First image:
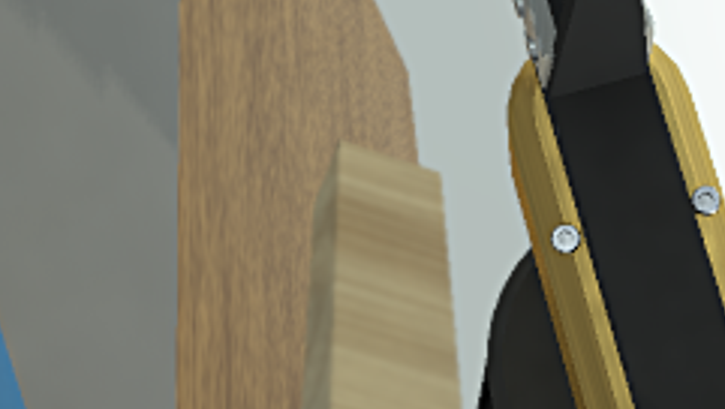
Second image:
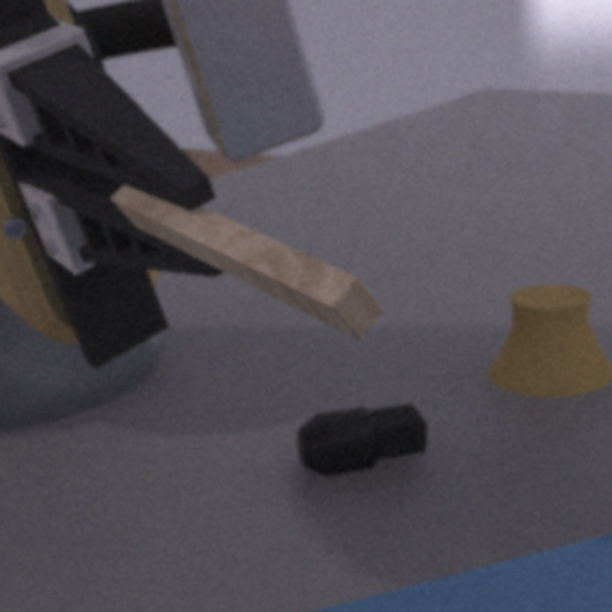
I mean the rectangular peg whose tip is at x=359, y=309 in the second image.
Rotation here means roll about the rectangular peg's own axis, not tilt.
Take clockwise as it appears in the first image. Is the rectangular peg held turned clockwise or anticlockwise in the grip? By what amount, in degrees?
20° clockwise

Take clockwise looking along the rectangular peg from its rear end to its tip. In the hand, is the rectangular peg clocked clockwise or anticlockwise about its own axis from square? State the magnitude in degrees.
20° clockwise

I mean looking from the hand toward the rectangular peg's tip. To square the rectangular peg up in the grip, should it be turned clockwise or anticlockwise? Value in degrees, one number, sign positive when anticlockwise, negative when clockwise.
20

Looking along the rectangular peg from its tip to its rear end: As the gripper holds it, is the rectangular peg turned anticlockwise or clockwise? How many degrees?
20° anticlockwise
